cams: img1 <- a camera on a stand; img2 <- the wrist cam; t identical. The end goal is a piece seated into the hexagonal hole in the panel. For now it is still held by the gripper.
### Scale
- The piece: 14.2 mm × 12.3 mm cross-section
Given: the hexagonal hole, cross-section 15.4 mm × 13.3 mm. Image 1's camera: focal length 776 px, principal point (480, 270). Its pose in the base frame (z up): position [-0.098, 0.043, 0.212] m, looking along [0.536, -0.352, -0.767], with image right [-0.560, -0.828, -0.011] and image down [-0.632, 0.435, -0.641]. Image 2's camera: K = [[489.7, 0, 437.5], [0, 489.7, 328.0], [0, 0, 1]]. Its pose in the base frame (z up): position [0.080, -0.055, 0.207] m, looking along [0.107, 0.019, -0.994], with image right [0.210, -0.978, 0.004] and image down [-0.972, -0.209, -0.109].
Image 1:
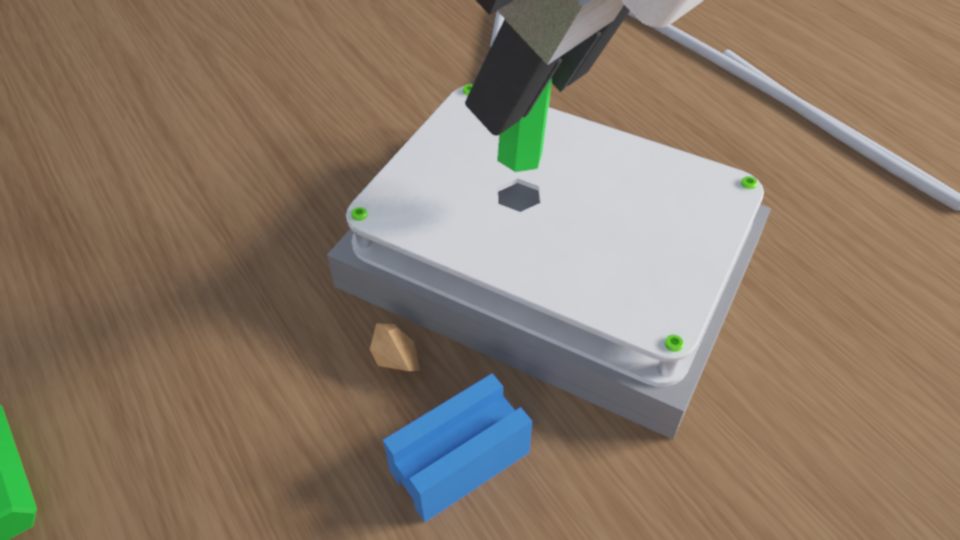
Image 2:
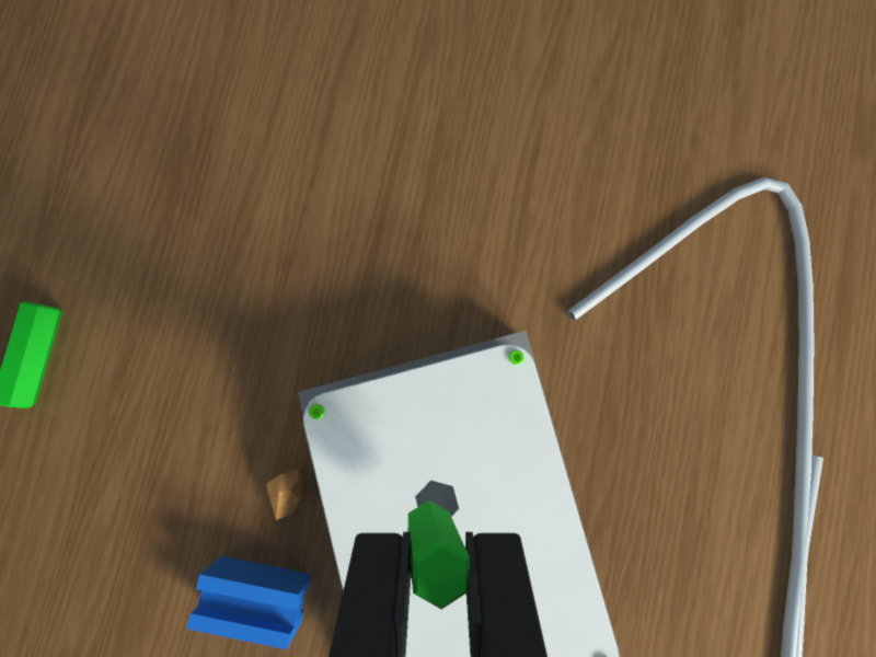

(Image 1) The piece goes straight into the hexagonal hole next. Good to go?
Not yet. Tilt the piece's back end 3.0 degrees to the left and 4.1 degrees toward the viewer, pivoting on its tip. Turn it 15.1 degrees anticlockwise, as seen from its back end. Move the piece 3 mm away from the viewer. Then push it straight in.
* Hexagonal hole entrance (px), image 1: (518, 194)
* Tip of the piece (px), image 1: (519, 160)
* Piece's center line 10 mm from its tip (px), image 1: (522, 132)
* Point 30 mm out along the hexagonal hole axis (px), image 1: (521, 119)
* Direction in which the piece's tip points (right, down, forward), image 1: [-0.05, 0.69, 0.72]
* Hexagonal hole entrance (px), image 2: (436, 503)
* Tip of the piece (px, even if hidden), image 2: (428, 524)
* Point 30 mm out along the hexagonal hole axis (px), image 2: (437, 530)
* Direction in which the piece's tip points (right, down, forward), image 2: [-0.09, 0.11, 0.99]
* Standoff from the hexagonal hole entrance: 17 mm
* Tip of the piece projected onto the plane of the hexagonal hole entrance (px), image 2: (429, 509)
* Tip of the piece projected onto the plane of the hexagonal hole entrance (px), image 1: (517, 201)
